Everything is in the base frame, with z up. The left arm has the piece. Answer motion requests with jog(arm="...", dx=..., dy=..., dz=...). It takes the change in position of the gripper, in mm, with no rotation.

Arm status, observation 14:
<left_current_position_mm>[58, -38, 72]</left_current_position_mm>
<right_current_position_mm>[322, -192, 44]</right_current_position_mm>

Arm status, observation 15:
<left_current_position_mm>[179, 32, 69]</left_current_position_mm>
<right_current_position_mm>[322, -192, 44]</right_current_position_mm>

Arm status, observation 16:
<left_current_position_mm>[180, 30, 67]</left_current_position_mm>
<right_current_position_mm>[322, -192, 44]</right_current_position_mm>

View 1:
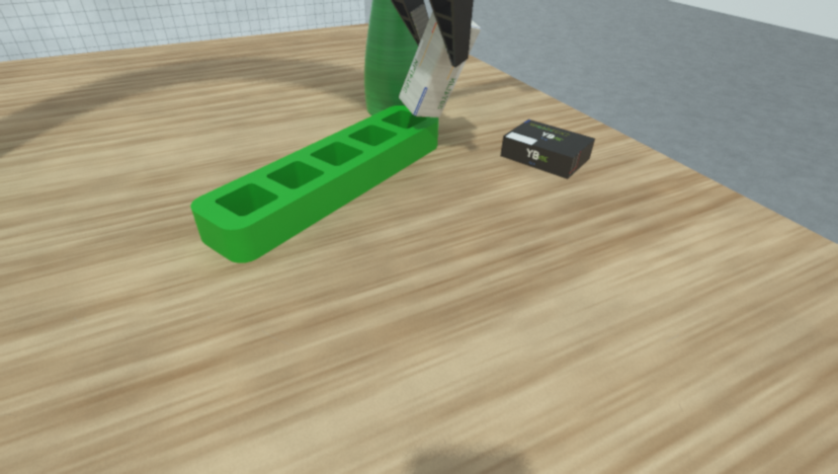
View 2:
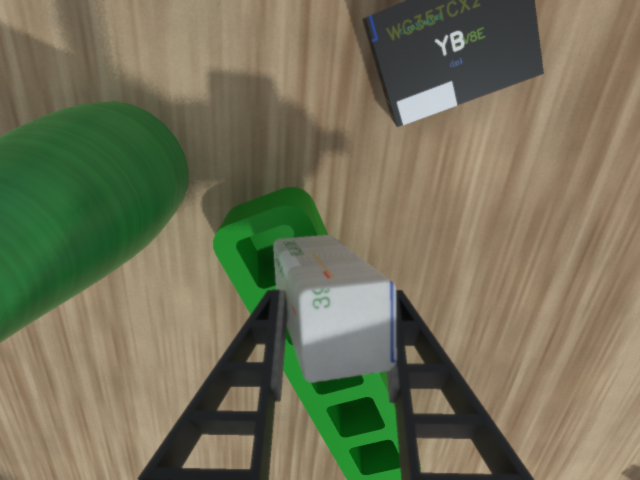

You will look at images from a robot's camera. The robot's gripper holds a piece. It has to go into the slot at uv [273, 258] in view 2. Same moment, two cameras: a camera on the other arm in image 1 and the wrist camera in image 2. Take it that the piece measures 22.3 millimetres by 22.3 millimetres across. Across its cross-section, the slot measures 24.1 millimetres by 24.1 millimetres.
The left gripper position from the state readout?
[180, 30, 67]

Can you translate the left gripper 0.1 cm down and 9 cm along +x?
jog(arm="left", dx=90, dy=0, dz=-1)
